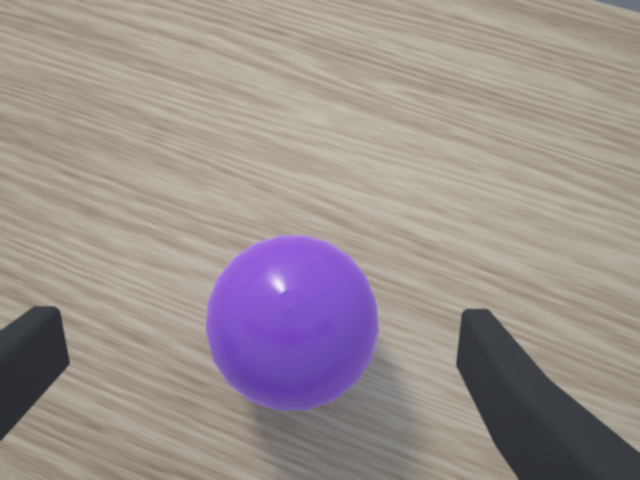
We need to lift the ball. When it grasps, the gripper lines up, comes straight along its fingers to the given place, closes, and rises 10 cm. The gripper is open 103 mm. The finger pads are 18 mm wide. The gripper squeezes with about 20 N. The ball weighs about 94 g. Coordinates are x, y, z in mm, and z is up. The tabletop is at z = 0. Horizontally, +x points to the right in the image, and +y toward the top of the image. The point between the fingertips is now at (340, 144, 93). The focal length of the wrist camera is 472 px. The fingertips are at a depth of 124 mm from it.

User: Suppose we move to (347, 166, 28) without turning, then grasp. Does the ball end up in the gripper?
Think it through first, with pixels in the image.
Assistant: Open fingertips: (172, 309) and (424, 311)
Their height above the table: 28 mm
Way in: clear.
The fingers overlap it by 41 mm from their tips.
Width at the pads: 66 mm
Once gripped, the pads press on it head-on.
Weight: about 94 g
Center of mass: (293, 320)
The pads can hold that.
Answer: Yes.

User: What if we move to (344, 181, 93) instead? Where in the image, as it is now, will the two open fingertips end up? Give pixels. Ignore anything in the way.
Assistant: (104, 207) and (458, 210)

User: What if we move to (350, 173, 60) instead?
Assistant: (158, 270) and (452, 272)

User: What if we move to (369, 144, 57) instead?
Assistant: (206, 356) and (515, 357)

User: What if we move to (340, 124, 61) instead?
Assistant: (103, 420) and (436, 422)
